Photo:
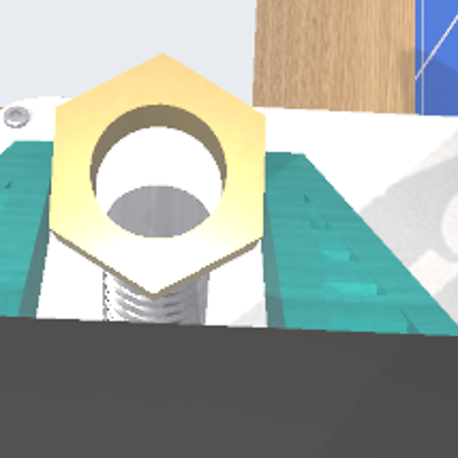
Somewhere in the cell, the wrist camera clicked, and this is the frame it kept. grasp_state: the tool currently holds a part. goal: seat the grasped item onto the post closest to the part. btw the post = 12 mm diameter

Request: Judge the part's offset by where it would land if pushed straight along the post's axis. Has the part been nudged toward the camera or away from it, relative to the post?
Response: Toward it
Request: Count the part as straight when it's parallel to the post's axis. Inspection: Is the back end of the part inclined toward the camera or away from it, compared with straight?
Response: The back end is inclined 30° toward the camera.
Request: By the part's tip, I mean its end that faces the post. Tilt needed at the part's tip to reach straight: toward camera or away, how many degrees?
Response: Toward, 30°
